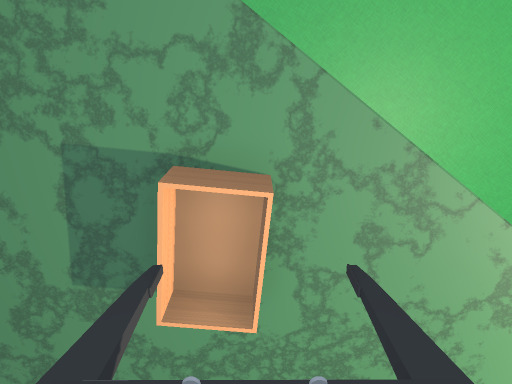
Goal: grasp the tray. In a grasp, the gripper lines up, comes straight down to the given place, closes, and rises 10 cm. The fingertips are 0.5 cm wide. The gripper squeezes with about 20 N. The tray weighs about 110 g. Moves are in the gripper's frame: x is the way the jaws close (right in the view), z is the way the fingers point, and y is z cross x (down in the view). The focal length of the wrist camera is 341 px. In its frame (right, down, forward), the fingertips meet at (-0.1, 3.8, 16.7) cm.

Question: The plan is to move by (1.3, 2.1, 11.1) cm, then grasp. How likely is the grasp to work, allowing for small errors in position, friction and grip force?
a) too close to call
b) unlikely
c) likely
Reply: a
